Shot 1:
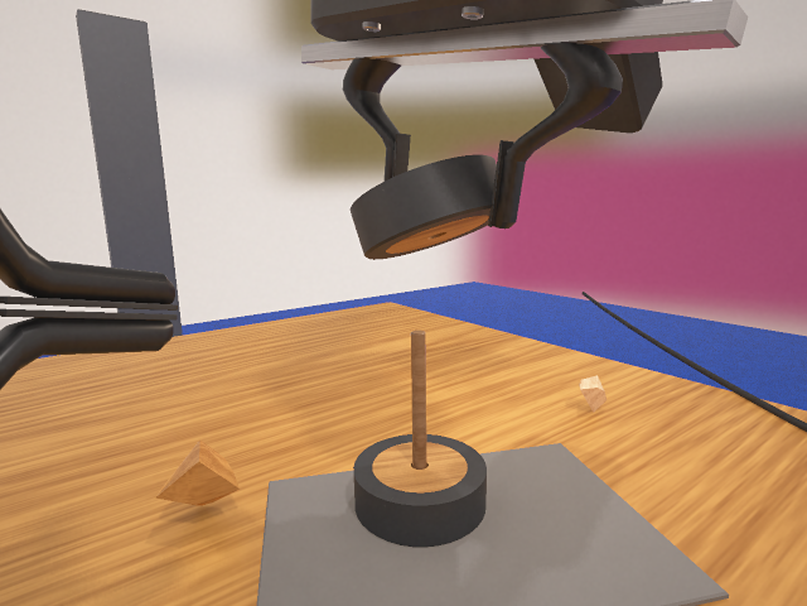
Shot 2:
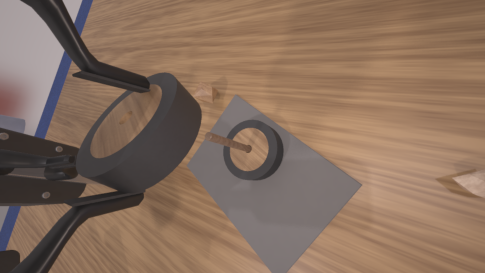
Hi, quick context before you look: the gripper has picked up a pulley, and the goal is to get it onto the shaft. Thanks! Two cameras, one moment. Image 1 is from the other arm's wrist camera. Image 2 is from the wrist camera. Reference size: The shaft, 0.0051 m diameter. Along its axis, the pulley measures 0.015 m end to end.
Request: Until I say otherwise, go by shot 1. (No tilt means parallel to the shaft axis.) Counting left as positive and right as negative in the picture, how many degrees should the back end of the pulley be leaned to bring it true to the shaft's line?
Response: -17.4°

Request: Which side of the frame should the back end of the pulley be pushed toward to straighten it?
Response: Right

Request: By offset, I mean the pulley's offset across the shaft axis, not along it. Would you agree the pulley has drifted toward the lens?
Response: Yes

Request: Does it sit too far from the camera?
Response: No.

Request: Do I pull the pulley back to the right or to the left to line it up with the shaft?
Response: left

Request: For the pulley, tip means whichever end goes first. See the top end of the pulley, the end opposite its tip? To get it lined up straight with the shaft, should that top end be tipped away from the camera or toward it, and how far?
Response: Toward the camera, 12.9 degrees.

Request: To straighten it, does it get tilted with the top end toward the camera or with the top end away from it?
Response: Top toward
